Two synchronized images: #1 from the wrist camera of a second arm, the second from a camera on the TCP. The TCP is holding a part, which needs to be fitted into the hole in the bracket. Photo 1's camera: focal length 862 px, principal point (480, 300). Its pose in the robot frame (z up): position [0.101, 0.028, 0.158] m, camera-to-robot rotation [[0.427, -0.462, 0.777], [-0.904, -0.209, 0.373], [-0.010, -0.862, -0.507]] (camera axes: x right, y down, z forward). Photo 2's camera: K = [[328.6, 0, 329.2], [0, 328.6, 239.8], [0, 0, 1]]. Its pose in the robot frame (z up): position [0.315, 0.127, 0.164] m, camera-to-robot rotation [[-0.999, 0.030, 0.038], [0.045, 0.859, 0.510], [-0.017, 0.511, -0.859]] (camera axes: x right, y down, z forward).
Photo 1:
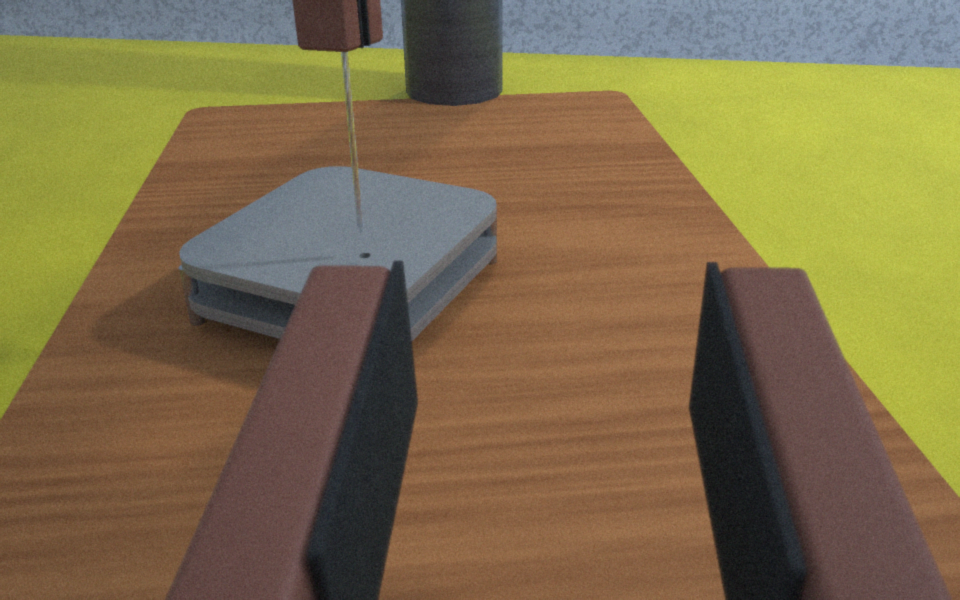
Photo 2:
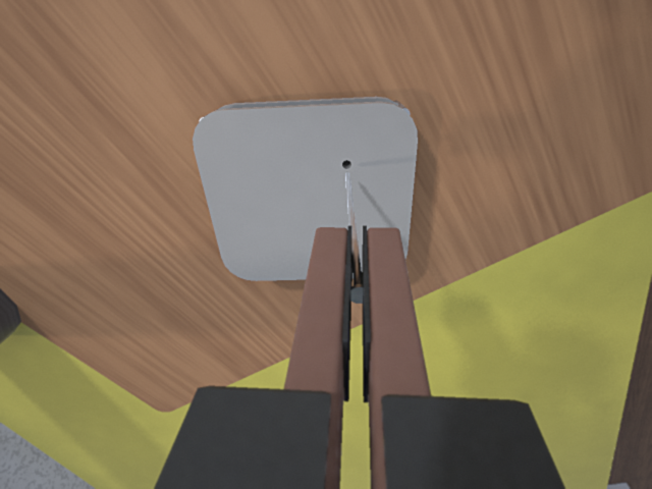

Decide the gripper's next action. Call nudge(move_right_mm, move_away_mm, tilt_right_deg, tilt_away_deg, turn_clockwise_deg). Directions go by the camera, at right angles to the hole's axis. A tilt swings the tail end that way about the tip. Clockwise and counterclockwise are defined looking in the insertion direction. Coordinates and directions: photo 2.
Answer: nudge(0.1, -0.7, 0, 0, 0)
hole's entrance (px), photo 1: (364, 255)
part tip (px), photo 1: (361, 234)
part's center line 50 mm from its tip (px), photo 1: (347, 82)
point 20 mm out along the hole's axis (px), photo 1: (359, 199)
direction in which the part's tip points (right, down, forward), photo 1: [0.01, 0.86, 0.51]
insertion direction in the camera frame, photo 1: [0.01, 0.86, 0.51]
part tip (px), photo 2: (347, 172)
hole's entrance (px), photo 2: (346, 164)
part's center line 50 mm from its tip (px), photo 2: (353, 232)
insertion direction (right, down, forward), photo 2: [0.02, -0.51, 0.86]
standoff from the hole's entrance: 0.8 cm
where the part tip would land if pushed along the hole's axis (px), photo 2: (346, 166)
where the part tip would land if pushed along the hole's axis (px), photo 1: (362, 255)
